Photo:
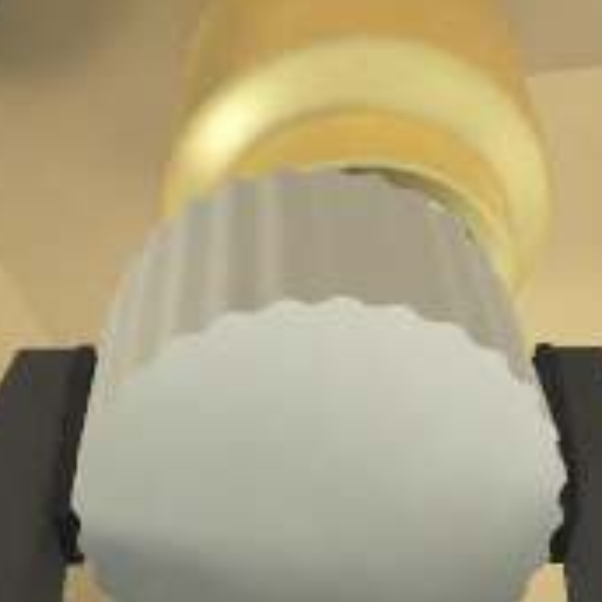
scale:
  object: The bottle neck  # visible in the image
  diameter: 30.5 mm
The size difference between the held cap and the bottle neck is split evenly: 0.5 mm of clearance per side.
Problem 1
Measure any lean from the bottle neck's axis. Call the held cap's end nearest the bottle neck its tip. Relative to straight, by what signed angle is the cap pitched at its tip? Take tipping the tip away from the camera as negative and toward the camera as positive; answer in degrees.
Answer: -5.3°
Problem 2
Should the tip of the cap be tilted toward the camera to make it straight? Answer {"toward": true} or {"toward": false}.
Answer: {"toward": true}
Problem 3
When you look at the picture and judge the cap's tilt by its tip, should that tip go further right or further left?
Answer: The tip should go further right.
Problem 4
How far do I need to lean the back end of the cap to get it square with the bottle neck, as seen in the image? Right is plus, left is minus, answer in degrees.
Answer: -2.5°
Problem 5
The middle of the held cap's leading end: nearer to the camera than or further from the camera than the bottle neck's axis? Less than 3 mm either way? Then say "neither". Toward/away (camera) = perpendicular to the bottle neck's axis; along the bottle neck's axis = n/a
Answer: Nearer
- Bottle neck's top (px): (363, 294)
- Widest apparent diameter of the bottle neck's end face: 297 px
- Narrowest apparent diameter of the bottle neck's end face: 242 px
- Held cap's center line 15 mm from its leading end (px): (318, 460)
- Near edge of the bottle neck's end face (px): (361, 166)
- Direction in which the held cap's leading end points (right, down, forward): [-0.06, -0.43, 0.90]
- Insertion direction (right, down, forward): [-0.02, -0.51, 0.86]
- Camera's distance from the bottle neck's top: 12.5 cm
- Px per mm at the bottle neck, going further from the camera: 8.3
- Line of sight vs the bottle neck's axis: 35.7 deg
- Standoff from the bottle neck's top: 14.5 mm
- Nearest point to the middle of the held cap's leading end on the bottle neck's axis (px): (368, 390)
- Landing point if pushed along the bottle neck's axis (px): (311, 258)
